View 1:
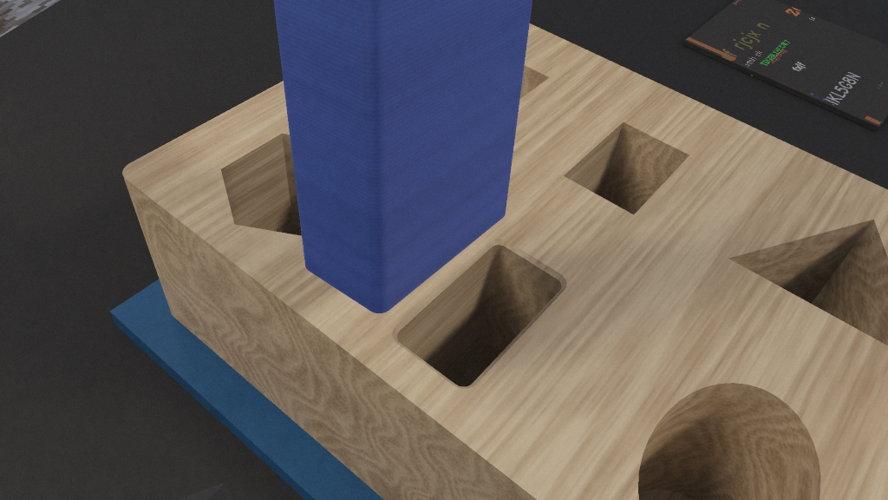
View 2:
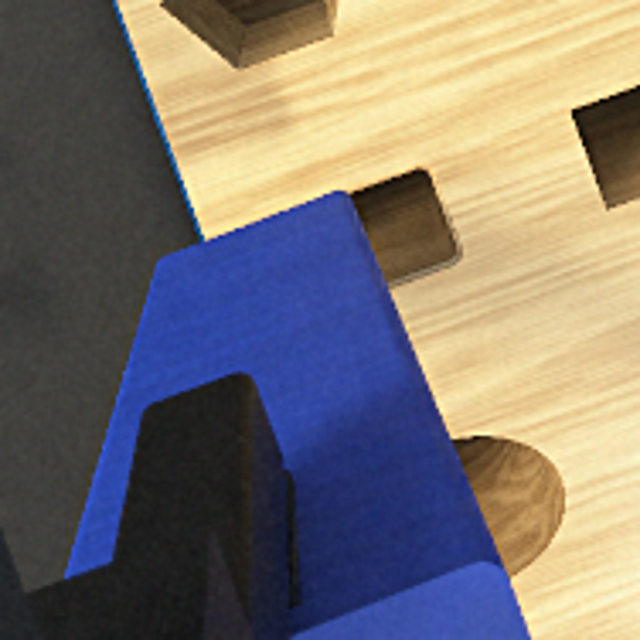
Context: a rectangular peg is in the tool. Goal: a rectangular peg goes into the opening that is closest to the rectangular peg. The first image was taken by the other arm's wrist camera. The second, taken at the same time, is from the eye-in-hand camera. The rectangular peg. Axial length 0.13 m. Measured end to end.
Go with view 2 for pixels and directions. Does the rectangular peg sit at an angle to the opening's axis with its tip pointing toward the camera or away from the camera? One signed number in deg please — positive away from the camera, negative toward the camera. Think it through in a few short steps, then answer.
Tip at (268, 274)
50 mm back along its center line: (274, 374)
If it were straight, that would be at (263, 416)
The difference has a component of 40.4 px toward the camera
At about 7.53 px/mm, that's 40.4 / 7.53 = 5.4 mm
Its back end leans asin(5.4 / 50) = 6° that way, so its tip points away from the camera
Answer: 6
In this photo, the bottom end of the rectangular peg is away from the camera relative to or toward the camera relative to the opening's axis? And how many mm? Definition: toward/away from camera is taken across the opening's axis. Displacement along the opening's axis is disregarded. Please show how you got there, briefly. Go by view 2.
View 2: tip at (268, 274), opening at (356, 244)
View 1: tip at (410, 237), opening at (483, 306)
Let g be the gap along the axis, d the offset away from view 2's camera, and s the offset to the right in view 2
s ≈ -16.4 mm
In view 2 it looks 2.6 mm out along the axis: 0.34 g + 0.94 d + 0.09 s = 2.6
In view 1 it looks 9.8 mm out along the axis: 0.62 g - 0.56 d + 0.55 s = 9.8
Solving: g = 25.8 mm, d = -5.0 mm
Answer: toward, 5.0 mm
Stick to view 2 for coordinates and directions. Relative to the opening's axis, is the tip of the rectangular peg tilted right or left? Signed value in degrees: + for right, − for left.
-2
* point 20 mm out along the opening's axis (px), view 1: (495, 243)
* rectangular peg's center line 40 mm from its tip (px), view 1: (413, 23)
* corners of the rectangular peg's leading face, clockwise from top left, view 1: (300, 265), (434, 174), (509, 212), (380, 317)
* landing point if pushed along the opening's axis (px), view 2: (270, 224)
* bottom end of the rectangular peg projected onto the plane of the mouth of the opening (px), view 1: (405, 323)
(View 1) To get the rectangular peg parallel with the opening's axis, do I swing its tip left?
yes
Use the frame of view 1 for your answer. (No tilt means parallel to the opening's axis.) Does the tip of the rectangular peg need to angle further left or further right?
Further left
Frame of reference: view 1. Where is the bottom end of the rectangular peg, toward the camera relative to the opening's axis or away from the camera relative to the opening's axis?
toward
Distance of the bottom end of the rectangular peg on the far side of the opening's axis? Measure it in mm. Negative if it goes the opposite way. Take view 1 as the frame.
-6.8
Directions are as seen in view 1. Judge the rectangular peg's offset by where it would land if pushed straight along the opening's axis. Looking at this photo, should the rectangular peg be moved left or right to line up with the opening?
It should be moved right.
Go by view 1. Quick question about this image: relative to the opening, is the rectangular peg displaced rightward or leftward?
It's displaced leftward.
